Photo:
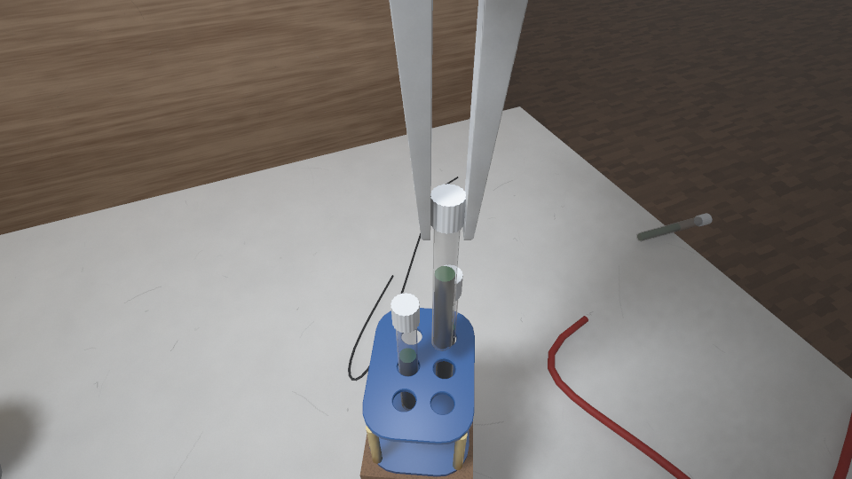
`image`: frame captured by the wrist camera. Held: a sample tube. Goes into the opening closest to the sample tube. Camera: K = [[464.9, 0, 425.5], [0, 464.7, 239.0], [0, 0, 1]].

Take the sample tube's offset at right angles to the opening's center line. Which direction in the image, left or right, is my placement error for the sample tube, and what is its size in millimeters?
Left, 1.8 mm
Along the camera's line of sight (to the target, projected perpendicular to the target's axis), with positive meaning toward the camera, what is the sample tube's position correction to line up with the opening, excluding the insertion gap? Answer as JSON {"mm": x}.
{"mm": 2.7}
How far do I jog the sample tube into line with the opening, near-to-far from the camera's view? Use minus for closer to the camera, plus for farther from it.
-2.7 mm
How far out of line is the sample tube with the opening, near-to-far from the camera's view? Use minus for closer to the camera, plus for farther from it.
+2.7 mm
